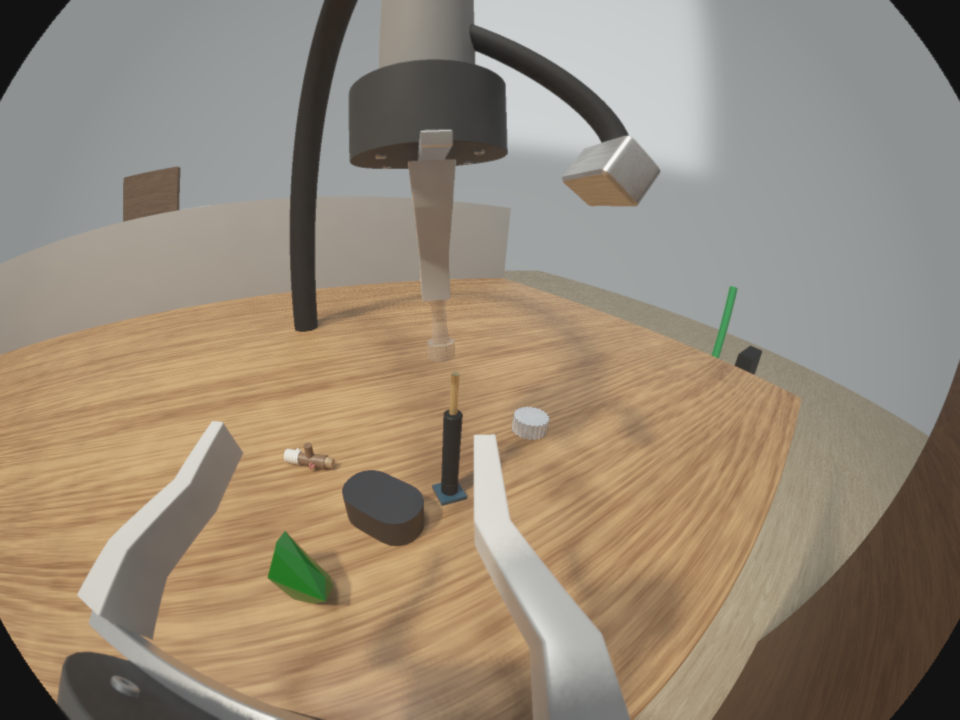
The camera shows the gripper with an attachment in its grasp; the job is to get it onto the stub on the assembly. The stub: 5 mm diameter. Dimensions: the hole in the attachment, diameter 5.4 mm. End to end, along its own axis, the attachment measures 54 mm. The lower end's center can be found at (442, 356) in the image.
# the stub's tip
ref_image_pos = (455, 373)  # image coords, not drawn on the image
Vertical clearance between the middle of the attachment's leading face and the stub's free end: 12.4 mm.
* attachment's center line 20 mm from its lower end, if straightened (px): (443, 322)
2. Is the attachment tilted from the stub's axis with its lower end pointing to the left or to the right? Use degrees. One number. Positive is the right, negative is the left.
6
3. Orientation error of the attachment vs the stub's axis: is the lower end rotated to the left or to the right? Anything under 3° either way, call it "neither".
right
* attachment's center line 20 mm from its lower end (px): (439, 322)
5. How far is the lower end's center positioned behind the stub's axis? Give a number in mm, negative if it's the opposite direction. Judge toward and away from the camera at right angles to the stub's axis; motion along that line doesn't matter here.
-4.8
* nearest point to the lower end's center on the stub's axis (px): (456, 354)
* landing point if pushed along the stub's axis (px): (441, 376)
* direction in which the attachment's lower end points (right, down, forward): [0.02, 0.91, 0.42]
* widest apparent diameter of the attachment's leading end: 27 px
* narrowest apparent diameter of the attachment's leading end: 11 px
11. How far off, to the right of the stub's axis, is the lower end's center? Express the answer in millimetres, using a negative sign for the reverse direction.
-8.2
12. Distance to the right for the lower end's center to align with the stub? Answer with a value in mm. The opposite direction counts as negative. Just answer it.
8.2
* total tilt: 6°
